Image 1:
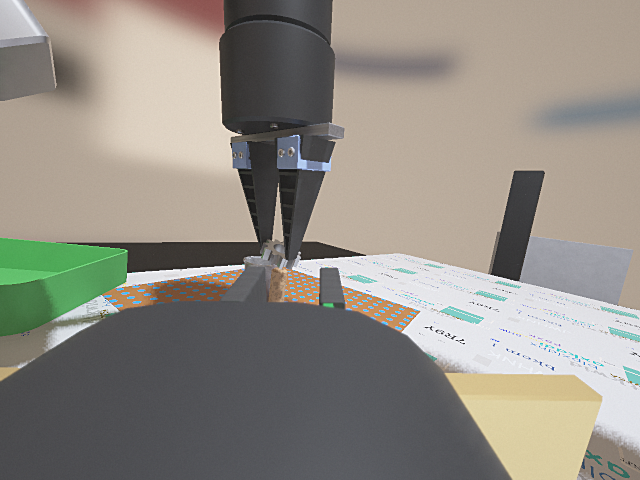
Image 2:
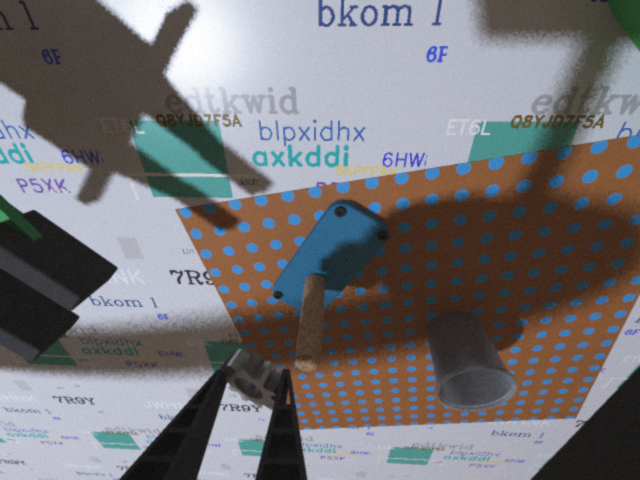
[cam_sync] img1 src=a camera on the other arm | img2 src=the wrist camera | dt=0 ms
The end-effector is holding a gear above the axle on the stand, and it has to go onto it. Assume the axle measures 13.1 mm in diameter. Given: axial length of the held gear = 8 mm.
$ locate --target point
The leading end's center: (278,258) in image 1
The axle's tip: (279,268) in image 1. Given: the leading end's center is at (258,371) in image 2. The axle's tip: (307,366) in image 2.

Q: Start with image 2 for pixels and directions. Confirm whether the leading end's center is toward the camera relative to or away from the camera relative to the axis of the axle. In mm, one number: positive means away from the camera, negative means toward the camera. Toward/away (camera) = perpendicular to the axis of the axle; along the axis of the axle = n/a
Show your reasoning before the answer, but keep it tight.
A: Image 2: leading end at (258,371), axle at (307,366)
Image 1: leading end at (278,258), axle at (279,268)
Let g be the gap along the axis, d the offset away from image 2's camera, and s the offset to the right in image 2
s ≈ -21.5 mm
In image 2 it looks 3.8 mm out along the axis: 0.84 g + 0.55 d + 0.04 s = 3.8
In image 1 it looks -1.5 mm across the axis (right is positive): 0.89 d - 0.46 s = -1.5
Solving: g = 13.9 mm, d = -12.8 mm
So: -12.8

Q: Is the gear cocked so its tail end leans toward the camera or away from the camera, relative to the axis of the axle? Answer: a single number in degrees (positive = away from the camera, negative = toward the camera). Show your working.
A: Leading end at (258,371)
10 mm back along its center line: (245,393)
If it were straight, that would be at (253,394)
The difference has a component of 1.2 px away from the camera
At about 1.33 px/mm, that's 1.2 / 1.33 = 0.9 mm
Its tail end leans asin(0.9 / 10) = 5° that way, so its leading end points toward the camera
So: 5

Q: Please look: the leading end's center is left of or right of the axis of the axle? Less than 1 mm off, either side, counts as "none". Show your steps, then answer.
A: Leading end at (258,371), axle at (307,366)
Gap along the axis ≈ 14.2 mm
Pushed straight on, it lands at (265,343)
Its miss has a component of 45.2 px left
Scale that way ≈ 2.1 px/mm
Offset = 45.2 / 2.1 = 21.5 mm
So: Left

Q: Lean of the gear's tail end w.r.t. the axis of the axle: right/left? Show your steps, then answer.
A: Leading end at (258,371)
10 mm back along its center line: (245,393)
If it were straight, that would be at (253,394)
The difference has a component of 8.3 px left
At about 2.52 px/mm, that's 8.3 / 2.52 = 3.3 mm
Its tail end leans asin(3.3 / 10) = 19° that way, so its leading end points right
So: Left
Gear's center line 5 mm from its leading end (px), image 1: (281,252)
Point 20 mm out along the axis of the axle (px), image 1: (282,245)
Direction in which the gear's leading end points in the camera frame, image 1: [-0.38, 0.86, 0.33]
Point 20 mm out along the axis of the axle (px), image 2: (303,407)
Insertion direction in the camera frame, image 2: [0.05, -0.56, 0.82]
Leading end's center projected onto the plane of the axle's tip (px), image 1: (276,277)
